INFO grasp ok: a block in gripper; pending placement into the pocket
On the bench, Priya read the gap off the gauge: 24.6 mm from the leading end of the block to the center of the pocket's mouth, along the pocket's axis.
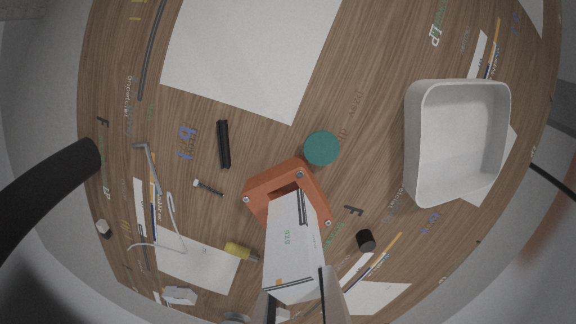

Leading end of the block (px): (293, 206)
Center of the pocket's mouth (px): (288, 199)
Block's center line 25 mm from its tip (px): (294, 230)
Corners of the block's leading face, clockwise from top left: (268, 201), (301, 187), (316, 211), (285, 223)
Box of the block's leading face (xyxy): [268, 187, 316, 223]
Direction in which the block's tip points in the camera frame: [-0.02, -0.48, 0.88]

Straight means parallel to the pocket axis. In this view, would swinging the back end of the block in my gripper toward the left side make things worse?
No

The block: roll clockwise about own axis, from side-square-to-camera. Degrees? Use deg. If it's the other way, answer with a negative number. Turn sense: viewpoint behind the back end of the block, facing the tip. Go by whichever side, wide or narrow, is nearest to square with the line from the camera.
-25

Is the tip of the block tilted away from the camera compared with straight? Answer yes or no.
no

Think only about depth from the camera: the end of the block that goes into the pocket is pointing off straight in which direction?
Toward the camera

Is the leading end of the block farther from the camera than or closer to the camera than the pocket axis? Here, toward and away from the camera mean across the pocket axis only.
Closer

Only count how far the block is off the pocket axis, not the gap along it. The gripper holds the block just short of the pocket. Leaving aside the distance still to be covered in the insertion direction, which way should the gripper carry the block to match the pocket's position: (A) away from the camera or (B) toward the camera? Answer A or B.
A
